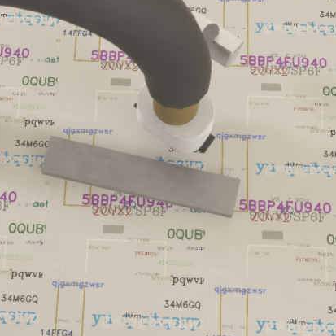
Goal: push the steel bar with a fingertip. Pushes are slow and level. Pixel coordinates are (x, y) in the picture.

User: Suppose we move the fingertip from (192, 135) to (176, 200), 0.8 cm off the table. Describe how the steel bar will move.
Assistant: It slides, and turns clockwise by about 25° (seen from above).
